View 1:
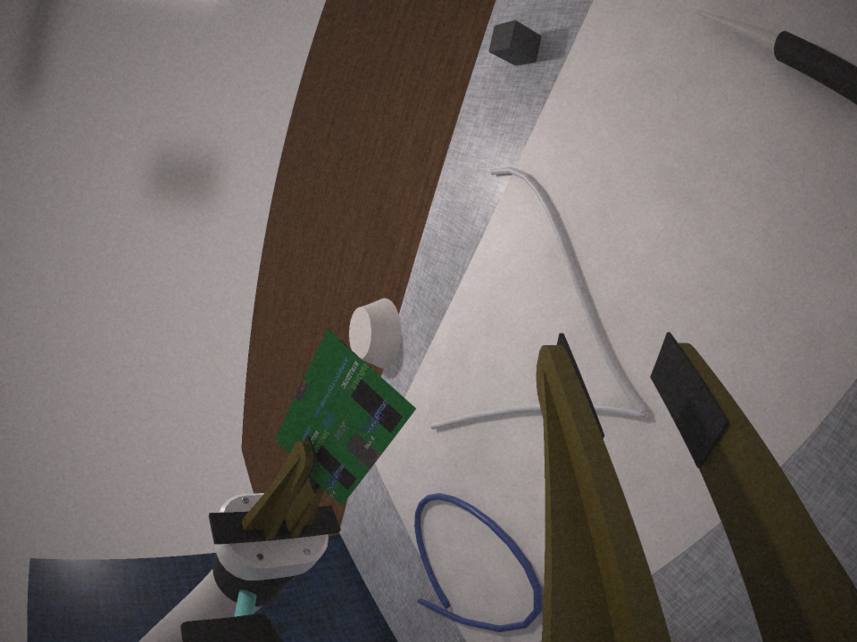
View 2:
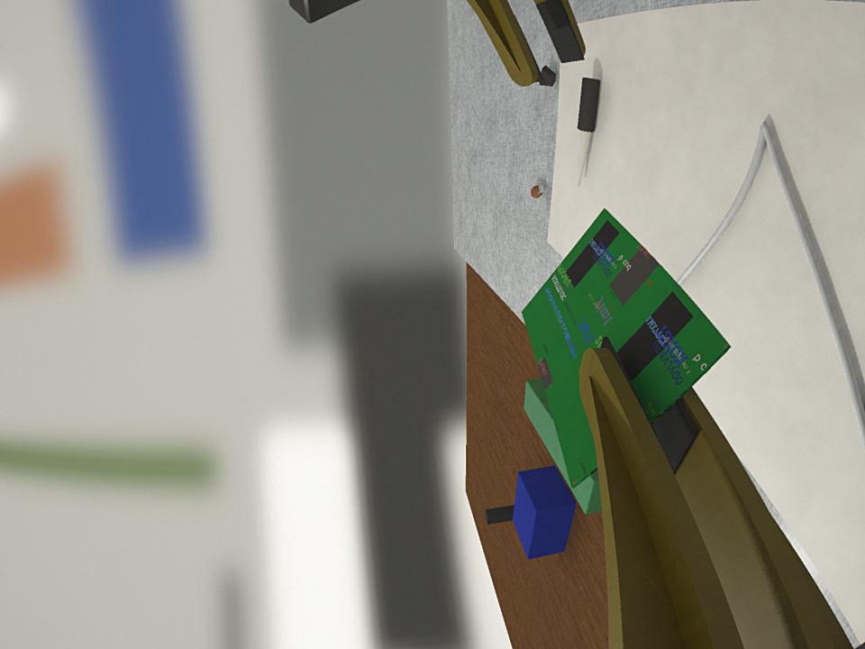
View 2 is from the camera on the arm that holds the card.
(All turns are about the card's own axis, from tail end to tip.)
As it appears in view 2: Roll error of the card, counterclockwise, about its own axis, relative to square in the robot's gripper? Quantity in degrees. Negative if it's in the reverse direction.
-31
